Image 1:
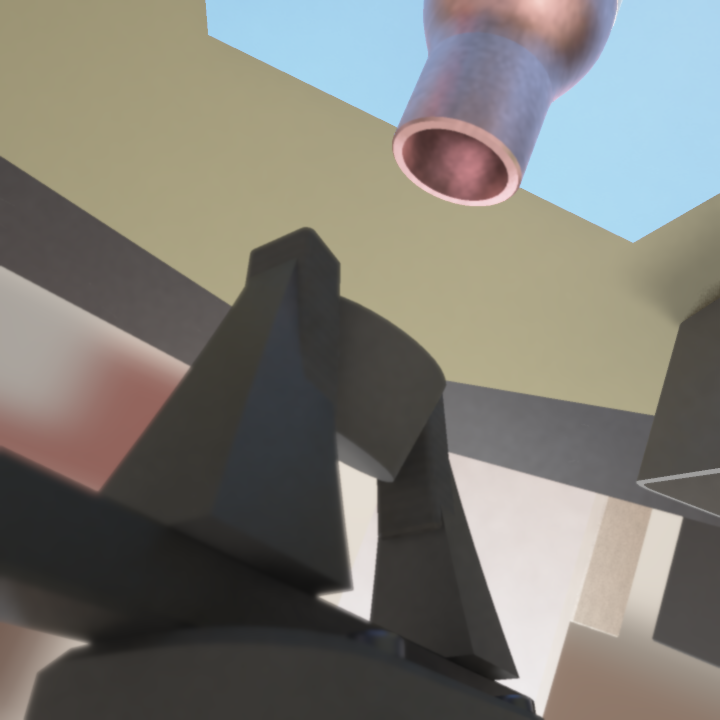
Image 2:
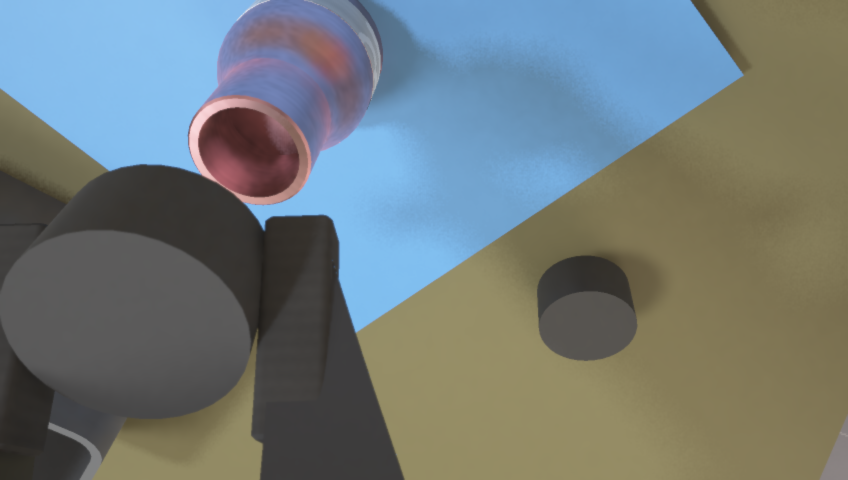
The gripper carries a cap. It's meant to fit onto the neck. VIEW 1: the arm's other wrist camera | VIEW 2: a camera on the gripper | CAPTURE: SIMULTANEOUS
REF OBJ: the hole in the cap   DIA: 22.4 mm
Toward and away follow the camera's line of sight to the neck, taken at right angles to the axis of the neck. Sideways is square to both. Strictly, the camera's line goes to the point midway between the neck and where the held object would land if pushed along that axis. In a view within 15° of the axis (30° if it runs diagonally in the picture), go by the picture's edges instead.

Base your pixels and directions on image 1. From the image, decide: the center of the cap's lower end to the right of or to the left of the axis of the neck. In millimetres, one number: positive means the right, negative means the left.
-2.1
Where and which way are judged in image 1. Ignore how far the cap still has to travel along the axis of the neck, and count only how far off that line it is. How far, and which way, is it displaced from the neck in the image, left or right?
2.1 mm left
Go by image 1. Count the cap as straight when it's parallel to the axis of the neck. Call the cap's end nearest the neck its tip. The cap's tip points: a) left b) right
b
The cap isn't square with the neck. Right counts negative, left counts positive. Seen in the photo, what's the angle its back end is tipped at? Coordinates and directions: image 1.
9°
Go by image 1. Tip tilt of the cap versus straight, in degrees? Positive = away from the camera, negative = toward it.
+3°
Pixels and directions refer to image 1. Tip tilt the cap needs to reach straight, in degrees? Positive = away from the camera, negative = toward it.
-3°
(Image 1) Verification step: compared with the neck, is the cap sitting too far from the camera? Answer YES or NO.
YES
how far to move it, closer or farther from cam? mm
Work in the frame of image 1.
closer, 1.7 mm
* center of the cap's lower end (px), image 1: (367, 342)
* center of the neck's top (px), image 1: (454, 167)
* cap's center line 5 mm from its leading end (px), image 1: (349, 371)
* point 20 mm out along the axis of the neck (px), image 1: (408, 279)
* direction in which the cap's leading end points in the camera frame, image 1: [0.50, -0.82, 0.27]
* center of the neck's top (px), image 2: (248, 154)
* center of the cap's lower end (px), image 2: (170, 255)
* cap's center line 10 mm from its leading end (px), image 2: (144, 303)
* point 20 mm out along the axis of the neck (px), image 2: (205, 224)
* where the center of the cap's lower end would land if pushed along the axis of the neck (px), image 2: (246, 139)
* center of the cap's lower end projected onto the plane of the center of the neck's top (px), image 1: (439, 168)
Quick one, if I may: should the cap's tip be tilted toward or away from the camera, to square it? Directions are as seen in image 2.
Toward
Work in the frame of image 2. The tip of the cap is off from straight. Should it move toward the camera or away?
toward
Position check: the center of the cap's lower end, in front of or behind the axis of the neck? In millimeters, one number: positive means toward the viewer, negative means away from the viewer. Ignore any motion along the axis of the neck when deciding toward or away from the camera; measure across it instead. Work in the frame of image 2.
+2.2
